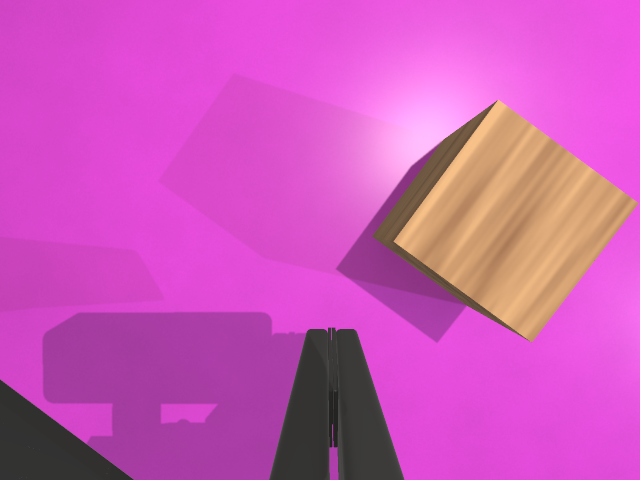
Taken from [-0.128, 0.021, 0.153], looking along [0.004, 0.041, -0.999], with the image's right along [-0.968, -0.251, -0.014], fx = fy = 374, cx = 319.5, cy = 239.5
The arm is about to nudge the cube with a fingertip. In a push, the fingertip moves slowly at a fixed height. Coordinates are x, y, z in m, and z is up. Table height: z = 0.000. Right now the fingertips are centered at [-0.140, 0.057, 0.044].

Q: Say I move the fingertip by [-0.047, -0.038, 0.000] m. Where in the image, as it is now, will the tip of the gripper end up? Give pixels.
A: [519, 267]

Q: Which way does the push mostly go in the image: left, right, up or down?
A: right

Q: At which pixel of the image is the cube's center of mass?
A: [479, 223]

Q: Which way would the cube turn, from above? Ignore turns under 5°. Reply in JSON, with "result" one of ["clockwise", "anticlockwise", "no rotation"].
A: {"result": "anticlockwise"}
